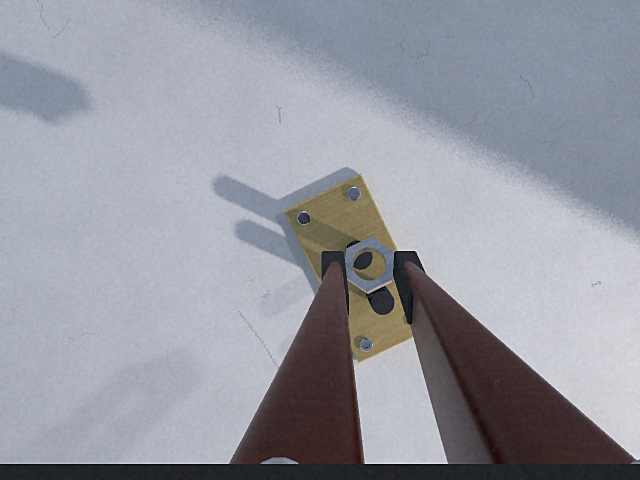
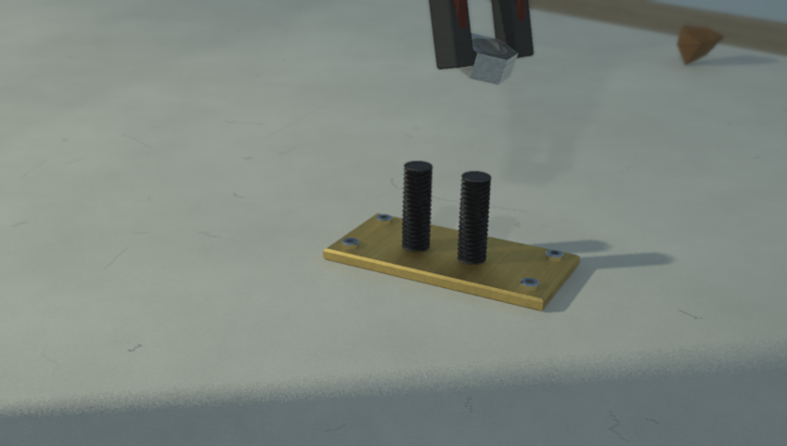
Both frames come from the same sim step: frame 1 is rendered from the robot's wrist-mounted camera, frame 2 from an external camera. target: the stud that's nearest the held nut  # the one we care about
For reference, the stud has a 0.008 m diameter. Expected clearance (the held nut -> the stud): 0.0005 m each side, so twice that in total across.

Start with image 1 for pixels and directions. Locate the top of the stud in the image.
[360, 257]
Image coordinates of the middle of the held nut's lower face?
[369, 267]
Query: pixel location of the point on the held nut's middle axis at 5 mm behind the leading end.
[369, 264]
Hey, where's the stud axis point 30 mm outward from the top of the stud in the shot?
[368, 269]
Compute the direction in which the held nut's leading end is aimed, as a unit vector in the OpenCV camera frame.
[0.08, 0.20, 0.98]
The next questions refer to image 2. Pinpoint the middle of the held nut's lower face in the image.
[481, 71]
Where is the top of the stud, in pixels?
[476, 175]
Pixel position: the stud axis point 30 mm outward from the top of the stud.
[482, 59]
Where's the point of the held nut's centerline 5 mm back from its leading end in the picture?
[487, 53]
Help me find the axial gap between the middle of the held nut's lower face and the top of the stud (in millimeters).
27 mm
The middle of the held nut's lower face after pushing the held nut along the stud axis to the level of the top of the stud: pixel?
[475, 176]
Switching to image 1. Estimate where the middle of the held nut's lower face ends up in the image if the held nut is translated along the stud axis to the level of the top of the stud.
[362, 257]
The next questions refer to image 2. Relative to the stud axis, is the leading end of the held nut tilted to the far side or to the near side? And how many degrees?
Far side, 8 deg
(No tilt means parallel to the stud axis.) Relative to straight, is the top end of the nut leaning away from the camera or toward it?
It leans 8 degrees toward the camera.
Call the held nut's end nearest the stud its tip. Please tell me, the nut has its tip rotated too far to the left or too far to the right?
Too far to the left.
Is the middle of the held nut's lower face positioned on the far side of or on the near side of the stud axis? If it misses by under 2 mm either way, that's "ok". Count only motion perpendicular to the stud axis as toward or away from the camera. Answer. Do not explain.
ok
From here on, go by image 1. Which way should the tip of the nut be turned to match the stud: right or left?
Left
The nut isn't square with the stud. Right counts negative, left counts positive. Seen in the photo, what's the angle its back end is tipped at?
5°
